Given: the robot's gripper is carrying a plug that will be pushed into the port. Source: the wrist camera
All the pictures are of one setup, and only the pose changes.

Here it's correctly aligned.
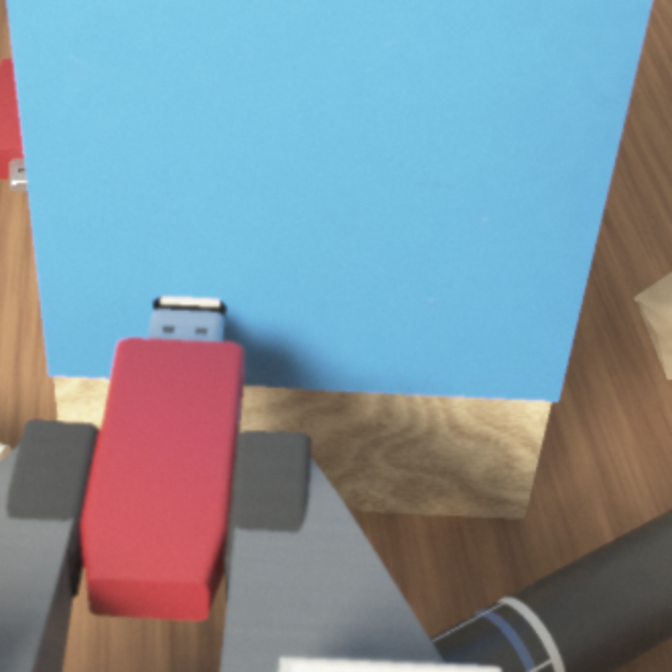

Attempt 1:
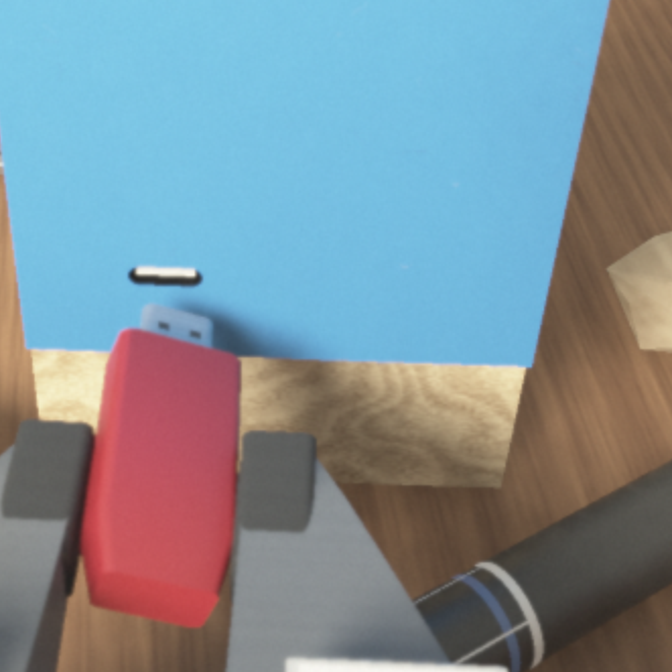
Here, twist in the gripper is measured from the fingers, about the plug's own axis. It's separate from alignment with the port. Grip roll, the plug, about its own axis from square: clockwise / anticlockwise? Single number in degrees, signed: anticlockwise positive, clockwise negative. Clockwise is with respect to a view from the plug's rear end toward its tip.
-20

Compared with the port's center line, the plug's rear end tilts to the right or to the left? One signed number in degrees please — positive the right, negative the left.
1

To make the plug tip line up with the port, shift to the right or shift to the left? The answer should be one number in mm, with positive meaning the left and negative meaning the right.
2.0

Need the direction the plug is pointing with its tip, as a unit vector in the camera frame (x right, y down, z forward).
[-0.03, -0.63, 0.78]

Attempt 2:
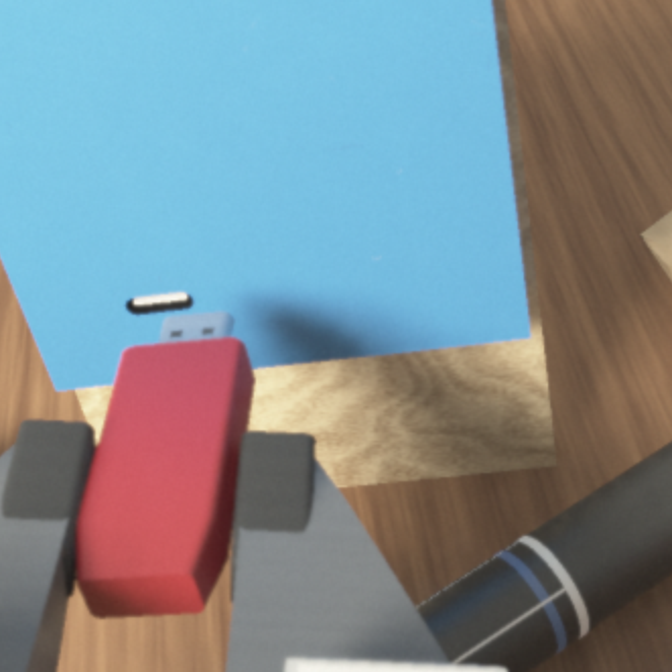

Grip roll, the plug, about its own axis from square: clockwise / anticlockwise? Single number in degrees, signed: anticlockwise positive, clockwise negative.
13

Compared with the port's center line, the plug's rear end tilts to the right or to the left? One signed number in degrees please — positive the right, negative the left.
-2

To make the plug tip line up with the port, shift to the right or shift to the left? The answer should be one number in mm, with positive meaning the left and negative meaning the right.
4.9

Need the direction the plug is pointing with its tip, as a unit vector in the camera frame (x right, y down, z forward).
[0.07, -0.61, 0.79]

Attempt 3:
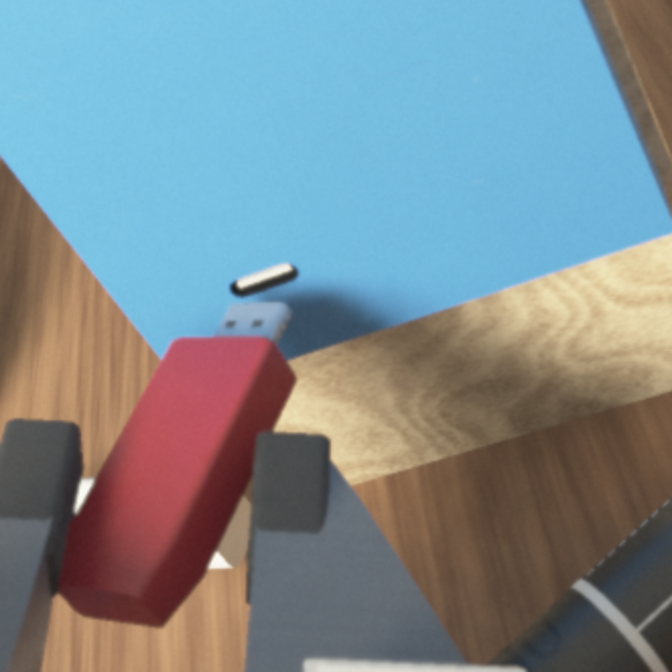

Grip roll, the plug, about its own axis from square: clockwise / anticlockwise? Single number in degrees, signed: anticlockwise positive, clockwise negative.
30

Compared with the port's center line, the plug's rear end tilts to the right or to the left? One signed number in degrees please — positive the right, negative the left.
-19

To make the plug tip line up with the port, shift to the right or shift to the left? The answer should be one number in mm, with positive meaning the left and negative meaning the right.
-0.1

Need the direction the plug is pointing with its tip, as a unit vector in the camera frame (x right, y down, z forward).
[0.36, -0.70, 0.62]

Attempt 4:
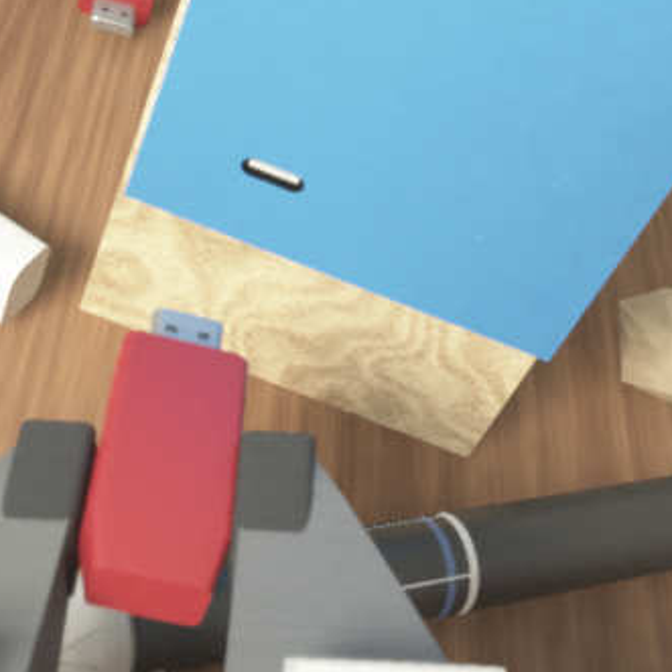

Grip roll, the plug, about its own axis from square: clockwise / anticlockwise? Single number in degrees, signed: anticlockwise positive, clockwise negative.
-15

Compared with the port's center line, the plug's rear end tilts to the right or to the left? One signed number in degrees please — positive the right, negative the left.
9

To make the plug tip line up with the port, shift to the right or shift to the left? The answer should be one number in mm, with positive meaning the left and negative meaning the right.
-3.6

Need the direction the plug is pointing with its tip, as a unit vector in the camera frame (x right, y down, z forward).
[0.02, -0.61, 0.79]

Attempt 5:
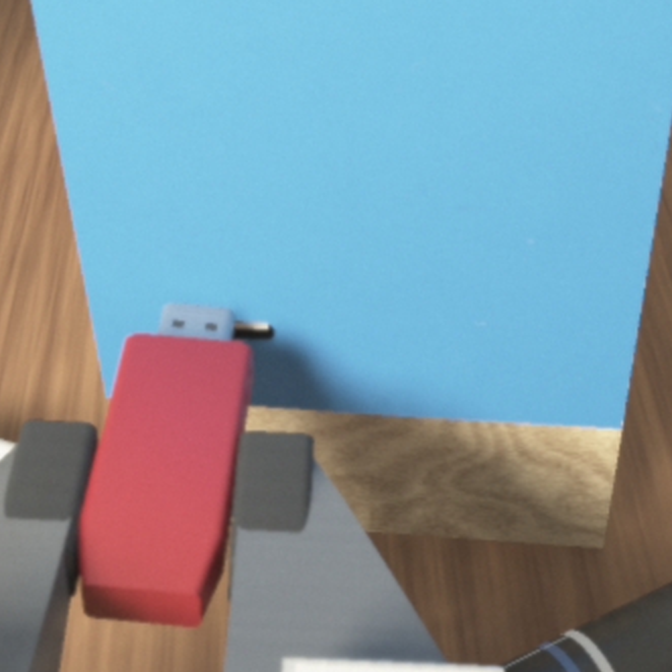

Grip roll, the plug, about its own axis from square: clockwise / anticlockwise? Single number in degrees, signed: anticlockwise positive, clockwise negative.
0

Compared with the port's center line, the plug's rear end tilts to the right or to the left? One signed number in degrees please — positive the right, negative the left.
3

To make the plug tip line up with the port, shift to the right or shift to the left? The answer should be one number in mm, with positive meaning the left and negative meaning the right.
-4.8

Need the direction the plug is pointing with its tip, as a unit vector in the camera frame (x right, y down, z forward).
[0.08, -0.67, 0.74]

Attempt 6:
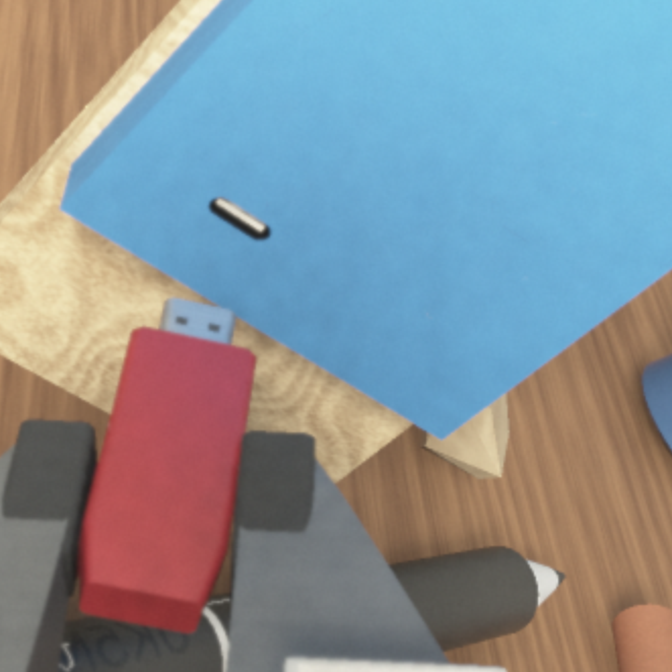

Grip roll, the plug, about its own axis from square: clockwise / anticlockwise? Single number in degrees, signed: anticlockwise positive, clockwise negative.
-10

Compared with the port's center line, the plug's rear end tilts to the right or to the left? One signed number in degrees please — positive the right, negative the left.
-3

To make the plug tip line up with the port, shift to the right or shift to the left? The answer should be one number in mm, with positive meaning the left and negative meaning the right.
-3.4

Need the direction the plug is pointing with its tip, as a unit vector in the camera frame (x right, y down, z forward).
[0.08, -0.68, 0.73]

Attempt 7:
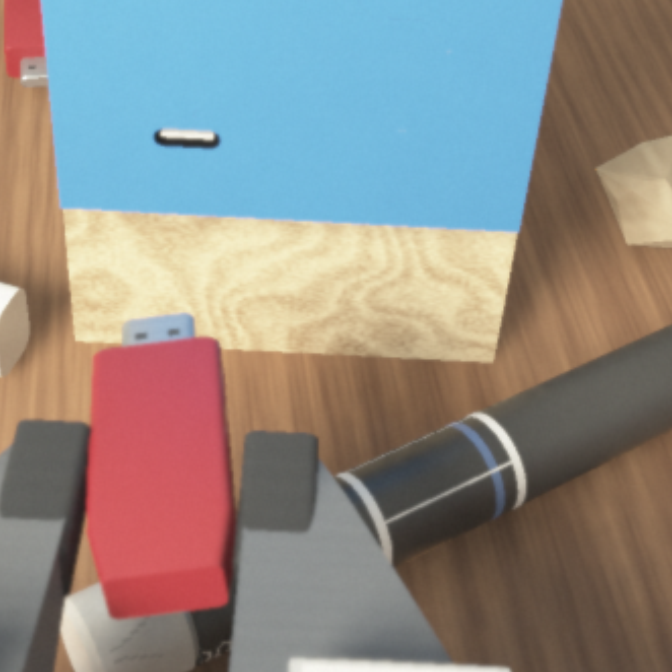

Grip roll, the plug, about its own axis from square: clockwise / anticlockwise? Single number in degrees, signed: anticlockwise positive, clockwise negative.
7

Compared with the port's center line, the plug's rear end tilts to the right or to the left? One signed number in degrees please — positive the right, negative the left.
7

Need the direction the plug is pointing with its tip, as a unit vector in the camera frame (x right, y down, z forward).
[-0.12, -0.59, 0.80]
